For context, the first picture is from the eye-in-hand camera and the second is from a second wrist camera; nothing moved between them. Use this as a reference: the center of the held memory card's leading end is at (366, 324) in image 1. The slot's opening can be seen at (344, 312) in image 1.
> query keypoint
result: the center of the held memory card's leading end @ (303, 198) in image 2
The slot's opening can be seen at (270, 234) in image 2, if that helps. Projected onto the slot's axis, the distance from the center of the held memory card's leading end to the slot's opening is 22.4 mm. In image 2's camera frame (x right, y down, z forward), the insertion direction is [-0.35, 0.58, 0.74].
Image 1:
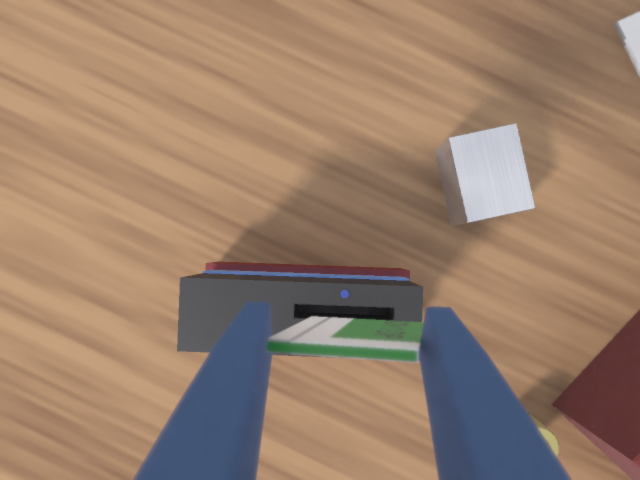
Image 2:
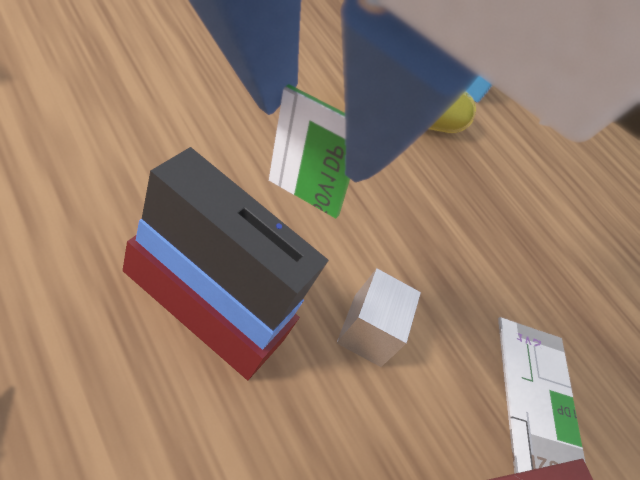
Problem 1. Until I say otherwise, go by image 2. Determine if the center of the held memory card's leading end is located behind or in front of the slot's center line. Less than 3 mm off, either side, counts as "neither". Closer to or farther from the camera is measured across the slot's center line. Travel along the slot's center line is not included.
neither
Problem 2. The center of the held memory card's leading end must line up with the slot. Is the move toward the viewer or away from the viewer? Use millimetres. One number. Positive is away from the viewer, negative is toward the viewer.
+0.8
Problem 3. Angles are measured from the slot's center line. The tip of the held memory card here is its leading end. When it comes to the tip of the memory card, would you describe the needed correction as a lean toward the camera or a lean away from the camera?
Away
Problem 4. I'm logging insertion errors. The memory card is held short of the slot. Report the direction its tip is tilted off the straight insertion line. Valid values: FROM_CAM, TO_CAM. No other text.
TO_CAM
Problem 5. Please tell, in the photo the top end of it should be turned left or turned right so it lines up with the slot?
right
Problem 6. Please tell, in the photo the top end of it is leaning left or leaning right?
left
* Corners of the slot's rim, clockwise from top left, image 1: (294, 304), (394, 308), (393, 321), (293, 317)
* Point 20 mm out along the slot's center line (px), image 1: (346, 323)
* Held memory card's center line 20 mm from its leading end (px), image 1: (351, 338)
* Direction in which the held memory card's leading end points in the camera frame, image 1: [0.22, 0.02, 0.98]
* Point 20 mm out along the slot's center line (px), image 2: (289, 195)
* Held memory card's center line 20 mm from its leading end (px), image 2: (315, 142)
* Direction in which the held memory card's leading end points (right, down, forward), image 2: [-0.19, 0.69, 0.70]
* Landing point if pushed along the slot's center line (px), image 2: (280, 241)
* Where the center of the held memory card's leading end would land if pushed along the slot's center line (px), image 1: (360, 311)
